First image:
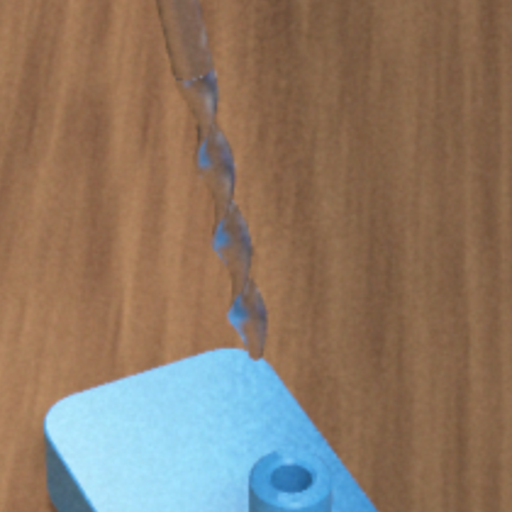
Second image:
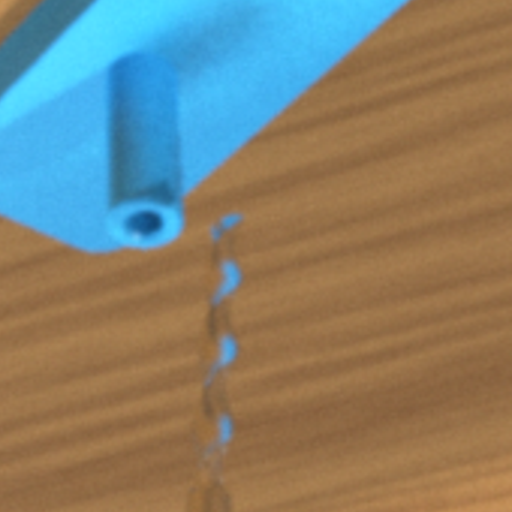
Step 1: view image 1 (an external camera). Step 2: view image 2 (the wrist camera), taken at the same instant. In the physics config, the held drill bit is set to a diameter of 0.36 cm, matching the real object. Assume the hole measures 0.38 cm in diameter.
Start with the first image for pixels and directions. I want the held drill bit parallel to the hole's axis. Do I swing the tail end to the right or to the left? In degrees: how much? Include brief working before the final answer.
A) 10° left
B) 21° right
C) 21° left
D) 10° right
Leading end at (254, 348)
30 mm back along its center line: (197, 91)
If it were straight, that would be at (261, 82)
The difference has a component of 63.4 px to the left
At about 11.9 px/mm, that's 63.4 / 11.9 = 5.3 mm
Its tail end leans asin(5.3 / 30) = 10° that way, so its leading end points to the right
Answer: D

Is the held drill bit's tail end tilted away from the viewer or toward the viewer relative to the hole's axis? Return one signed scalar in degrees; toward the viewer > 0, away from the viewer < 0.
1

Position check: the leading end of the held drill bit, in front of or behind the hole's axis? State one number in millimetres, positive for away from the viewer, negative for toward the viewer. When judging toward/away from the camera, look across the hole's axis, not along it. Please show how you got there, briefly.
The first image: leading end at (254, 348), hole at (291, 475)
The second image: leading end at (227, 223), hole at (145, 225)
Let g be the gap along the axis, d the offset away from the first image's camera, and s the offset to the right in the first image
s ≈ -3.7 mm
In the first image it looks 11.6 mm out along the axis: 0.71 g + 0.7 d + 0.01 s = 11.6
In the second image it looks 0.0 mm out along the axis: 0.77 g - 0.27 d + 0.58 s = 0.0
Solving: g = 6.4 mm, d = 10.2 mm
Answer: 10.2
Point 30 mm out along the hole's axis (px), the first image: (301, 218)
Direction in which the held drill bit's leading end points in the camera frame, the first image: [0.22, 0.69, 0.69]
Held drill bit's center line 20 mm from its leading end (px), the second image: (217, 381)
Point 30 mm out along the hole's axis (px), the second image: (151, 491)
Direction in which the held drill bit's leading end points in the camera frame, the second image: [0.01, -0.64, 0.77]
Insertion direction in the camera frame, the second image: [-0.08, -0.75, 0.66]
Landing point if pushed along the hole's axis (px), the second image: (224, 173)
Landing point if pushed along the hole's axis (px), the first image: (253, 398)

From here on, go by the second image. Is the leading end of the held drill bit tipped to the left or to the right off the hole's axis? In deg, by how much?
5° right
